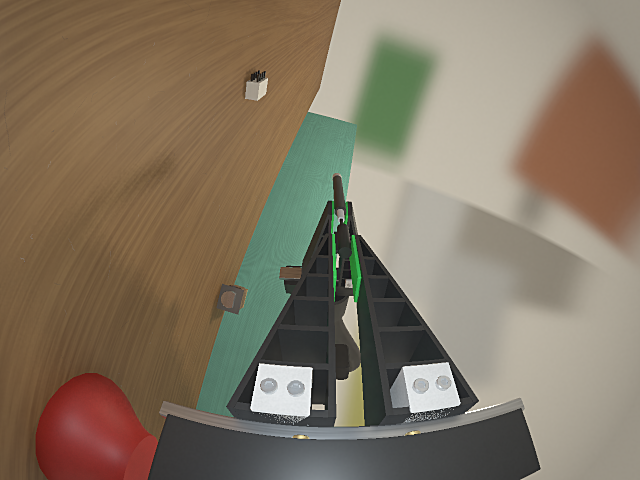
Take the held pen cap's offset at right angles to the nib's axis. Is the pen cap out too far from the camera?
No
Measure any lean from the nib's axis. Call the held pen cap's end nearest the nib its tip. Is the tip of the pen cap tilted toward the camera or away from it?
away
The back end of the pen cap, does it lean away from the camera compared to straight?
No
